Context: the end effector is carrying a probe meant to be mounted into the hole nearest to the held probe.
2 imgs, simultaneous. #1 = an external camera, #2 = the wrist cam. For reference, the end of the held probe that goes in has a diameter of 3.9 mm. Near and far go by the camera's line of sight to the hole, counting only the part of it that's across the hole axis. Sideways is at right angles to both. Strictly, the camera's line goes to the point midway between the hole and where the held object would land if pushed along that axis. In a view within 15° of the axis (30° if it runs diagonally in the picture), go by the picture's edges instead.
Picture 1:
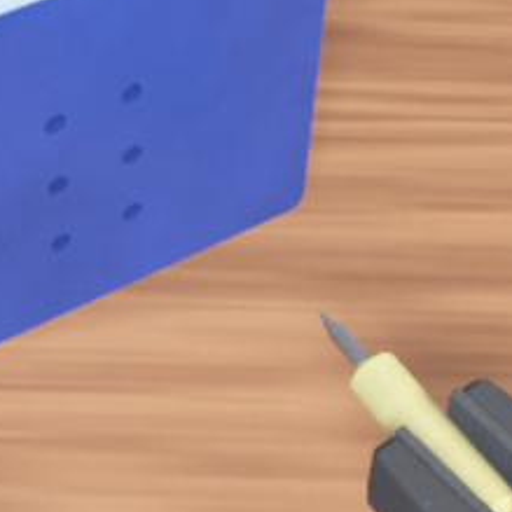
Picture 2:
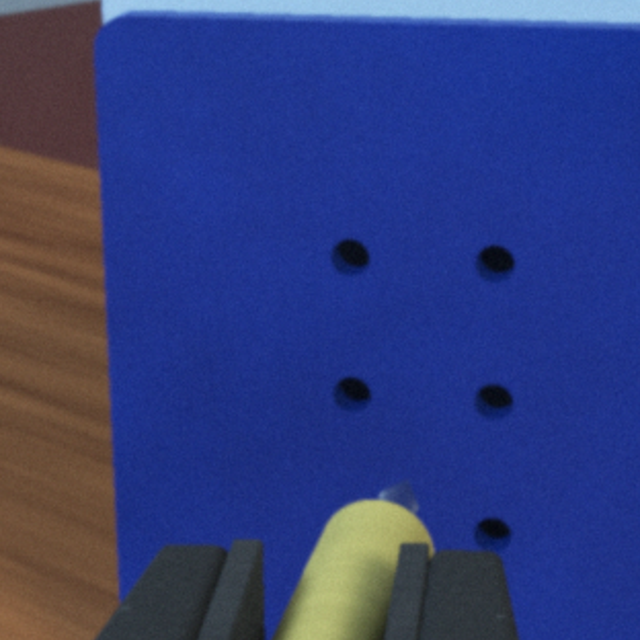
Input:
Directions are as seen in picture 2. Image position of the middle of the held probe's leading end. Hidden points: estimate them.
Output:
x=406, y=481

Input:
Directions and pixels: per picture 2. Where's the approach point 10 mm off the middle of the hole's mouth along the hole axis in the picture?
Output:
x=485, y=286

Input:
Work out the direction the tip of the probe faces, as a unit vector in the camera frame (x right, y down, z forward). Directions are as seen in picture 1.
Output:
[-0.52, -0.59, 0.62]

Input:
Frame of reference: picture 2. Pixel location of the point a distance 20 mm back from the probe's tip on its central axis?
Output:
x=370, y=569

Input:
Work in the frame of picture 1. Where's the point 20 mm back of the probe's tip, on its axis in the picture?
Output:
x=383, y=385

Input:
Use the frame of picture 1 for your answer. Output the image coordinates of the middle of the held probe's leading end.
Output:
x=320, y=313

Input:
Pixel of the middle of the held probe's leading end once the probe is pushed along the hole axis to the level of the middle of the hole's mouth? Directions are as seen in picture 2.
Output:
x=494, y=268

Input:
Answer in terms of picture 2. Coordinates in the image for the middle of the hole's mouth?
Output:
x=495, y=264

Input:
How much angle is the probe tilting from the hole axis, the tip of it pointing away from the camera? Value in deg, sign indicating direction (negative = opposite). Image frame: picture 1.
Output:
0

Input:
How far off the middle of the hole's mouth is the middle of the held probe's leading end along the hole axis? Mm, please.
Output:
72.4 mm

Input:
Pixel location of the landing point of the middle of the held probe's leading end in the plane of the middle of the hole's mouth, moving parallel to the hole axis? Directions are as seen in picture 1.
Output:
x=131, y=95

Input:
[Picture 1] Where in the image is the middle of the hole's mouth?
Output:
x=131, y=93
